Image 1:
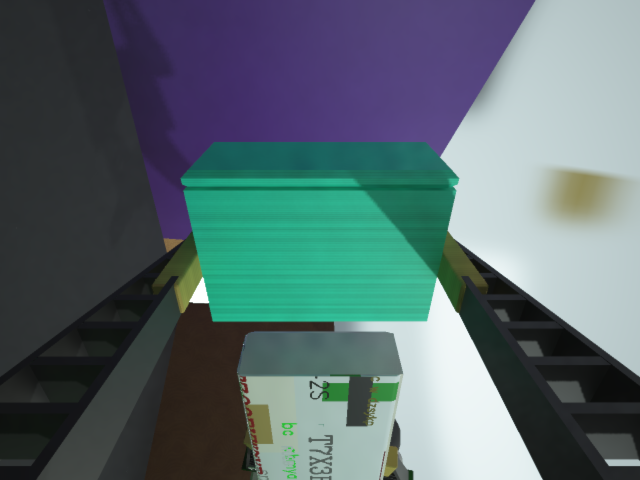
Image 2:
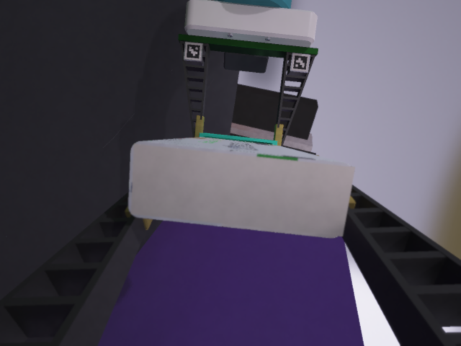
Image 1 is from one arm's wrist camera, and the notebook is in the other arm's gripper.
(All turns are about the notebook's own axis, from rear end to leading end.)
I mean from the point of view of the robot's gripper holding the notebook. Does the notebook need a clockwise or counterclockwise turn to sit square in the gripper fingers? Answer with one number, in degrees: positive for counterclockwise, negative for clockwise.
+9
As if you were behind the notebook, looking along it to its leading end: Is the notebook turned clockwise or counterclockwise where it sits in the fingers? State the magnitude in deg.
clockwise, 9°
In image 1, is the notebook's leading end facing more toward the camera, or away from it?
toward
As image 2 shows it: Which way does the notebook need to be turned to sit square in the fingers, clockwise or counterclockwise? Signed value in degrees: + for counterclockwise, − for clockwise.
+9
